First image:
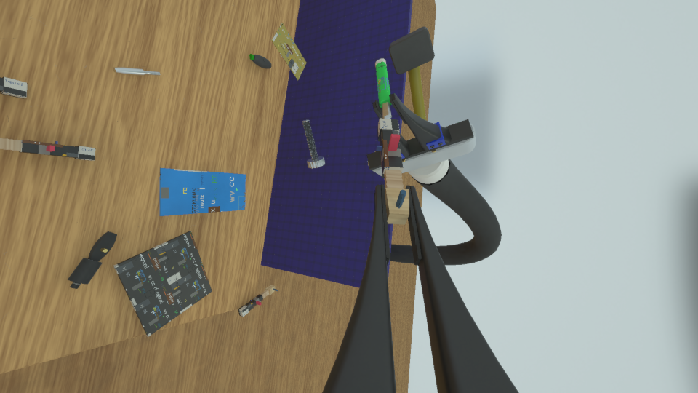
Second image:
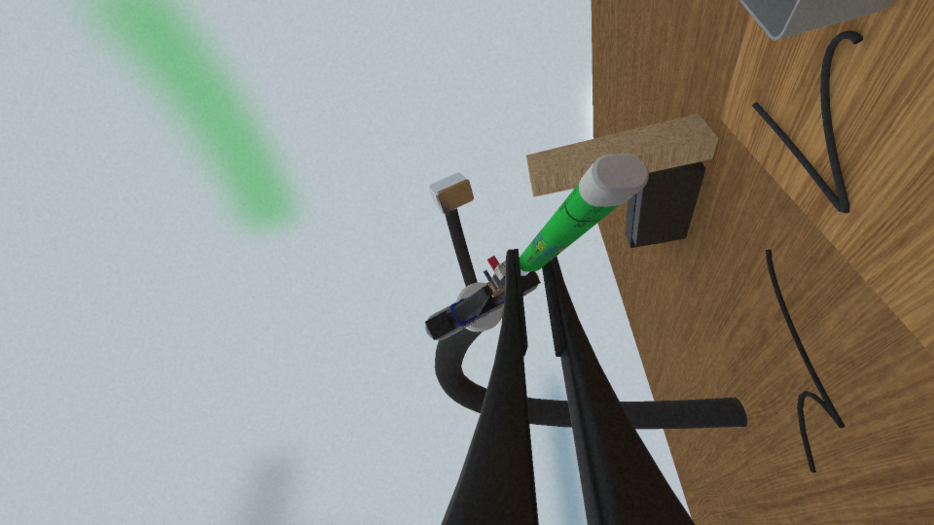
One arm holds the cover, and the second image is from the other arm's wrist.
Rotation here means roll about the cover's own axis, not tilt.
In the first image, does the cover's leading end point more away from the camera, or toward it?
away

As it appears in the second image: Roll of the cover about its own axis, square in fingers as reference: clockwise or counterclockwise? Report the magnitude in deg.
counterclockwise, 3°

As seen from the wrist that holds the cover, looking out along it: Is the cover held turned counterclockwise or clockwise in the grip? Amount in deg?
clockwise, 3°
